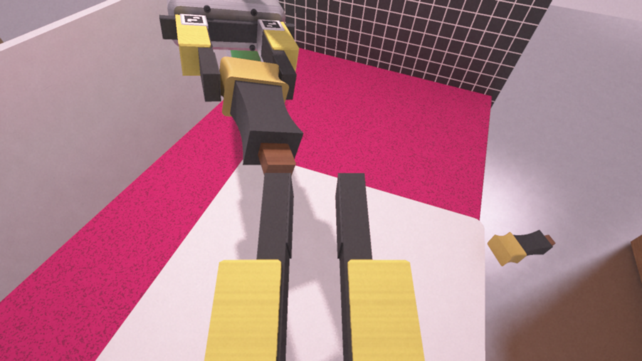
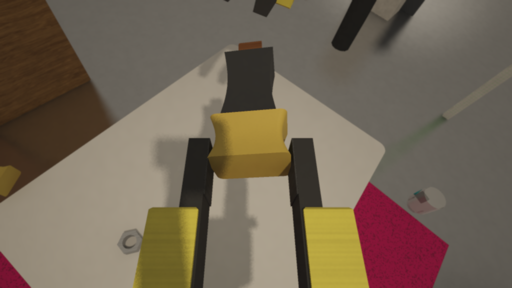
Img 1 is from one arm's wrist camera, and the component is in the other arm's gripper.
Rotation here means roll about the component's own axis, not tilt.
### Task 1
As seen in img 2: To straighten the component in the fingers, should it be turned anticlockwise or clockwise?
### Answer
Clockwise
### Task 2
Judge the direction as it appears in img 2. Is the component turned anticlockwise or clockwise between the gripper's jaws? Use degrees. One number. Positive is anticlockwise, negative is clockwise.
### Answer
7.6
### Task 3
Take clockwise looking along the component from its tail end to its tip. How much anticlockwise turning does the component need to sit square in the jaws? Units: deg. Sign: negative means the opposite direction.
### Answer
-7.6
